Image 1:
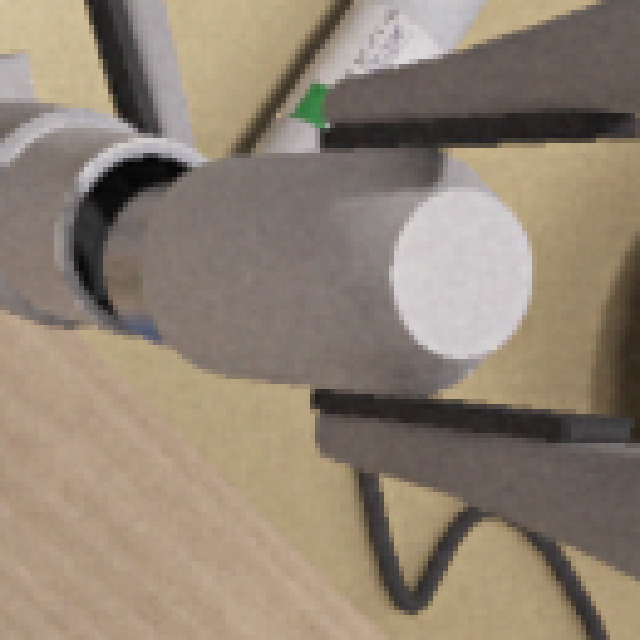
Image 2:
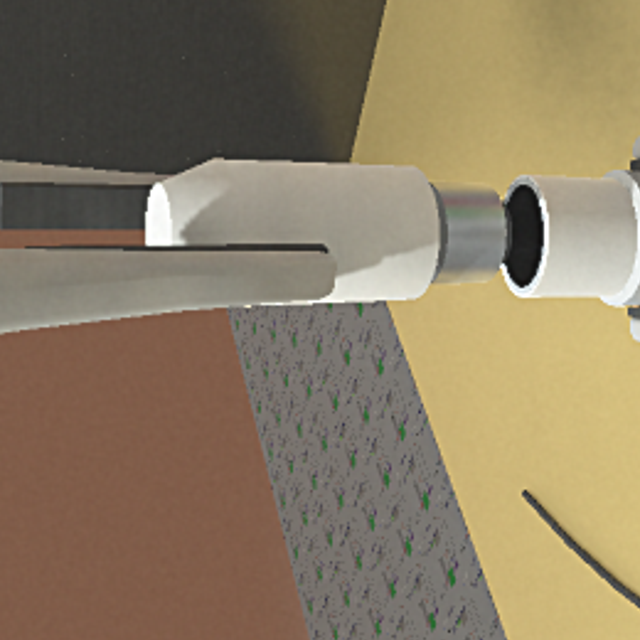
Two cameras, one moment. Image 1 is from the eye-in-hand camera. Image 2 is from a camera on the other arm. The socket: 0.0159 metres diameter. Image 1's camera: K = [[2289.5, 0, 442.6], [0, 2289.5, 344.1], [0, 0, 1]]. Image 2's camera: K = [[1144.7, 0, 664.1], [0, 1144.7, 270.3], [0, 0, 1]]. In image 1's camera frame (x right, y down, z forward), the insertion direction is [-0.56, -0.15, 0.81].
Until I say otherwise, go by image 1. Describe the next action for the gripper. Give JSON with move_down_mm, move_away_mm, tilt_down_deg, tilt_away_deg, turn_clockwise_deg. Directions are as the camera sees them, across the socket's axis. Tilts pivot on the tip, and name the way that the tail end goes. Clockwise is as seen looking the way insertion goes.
{"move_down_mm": -1.9, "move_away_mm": -0.7, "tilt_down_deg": 6, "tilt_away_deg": 2, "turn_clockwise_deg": 0}
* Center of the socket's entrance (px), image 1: [148, 238]
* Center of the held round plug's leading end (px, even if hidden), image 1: [168, 265]
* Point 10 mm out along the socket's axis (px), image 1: [200, 251]
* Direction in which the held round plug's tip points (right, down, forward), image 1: [-0.55, -0.04, 0.83]
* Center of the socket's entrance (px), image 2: [522, 235]
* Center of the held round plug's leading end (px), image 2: [495, 232]
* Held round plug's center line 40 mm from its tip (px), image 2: [225, 233]
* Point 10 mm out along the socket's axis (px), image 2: [460, 234]
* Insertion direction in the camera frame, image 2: [0.86, 0.00, 0.51]
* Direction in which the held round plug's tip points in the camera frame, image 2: [0.80, -0.02, 0.61]
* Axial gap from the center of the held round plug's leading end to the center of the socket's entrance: 3.7 mm
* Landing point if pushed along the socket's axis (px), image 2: [517, 233]
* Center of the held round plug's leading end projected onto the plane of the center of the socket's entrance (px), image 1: [150, 260]

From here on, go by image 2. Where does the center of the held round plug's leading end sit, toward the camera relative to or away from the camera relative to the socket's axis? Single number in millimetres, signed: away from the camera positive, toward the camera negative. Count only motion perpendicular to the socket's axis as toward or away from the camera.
+2.0

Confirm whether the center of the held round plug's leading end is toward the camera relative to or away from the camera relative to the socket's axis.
Away
